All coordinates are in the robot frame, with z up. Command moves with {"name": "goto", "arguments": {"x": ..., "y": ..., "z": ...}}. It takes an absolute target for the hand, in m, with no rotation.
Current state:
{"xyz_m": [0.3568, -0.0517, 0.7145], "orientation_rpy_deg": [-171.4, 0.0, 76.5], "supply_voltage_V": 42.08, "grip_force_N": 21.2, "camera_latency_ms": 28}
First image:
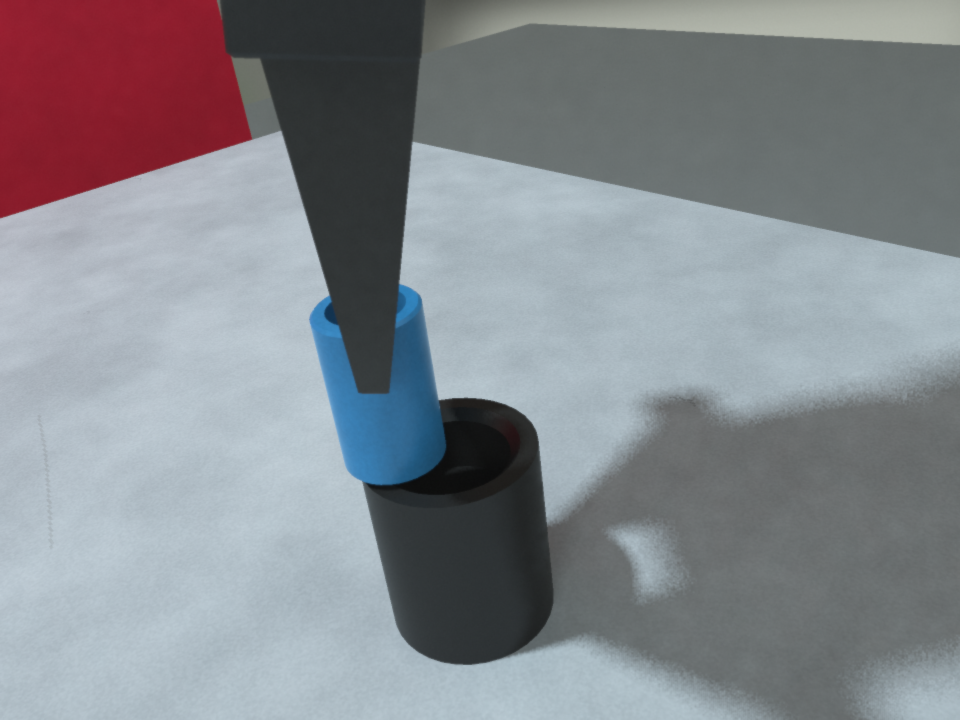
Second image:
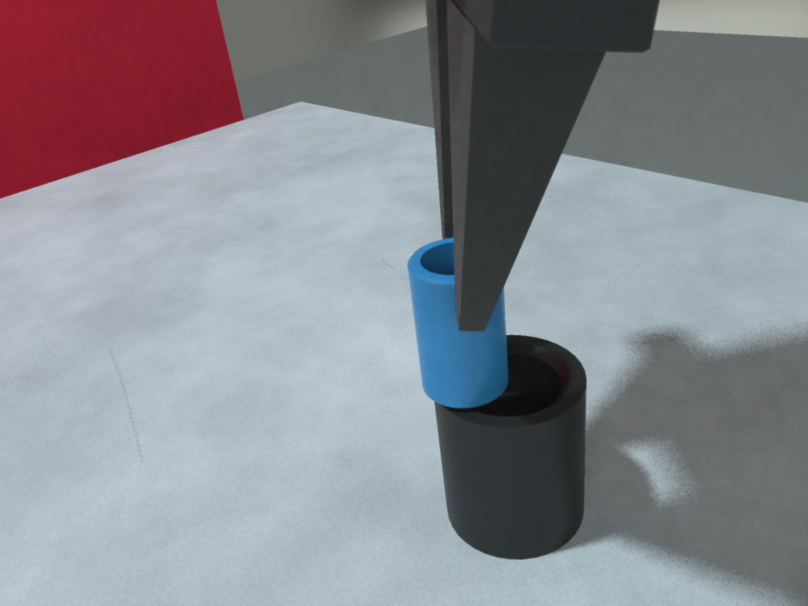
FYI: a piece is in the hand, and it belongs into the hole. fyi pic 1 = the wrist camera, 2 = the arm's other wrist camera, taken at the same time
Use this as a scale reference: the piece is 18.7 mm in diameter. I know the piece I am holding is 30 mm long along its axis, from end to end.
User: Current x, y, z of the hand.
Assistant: [0.3568, -0.0517, 0.7145]
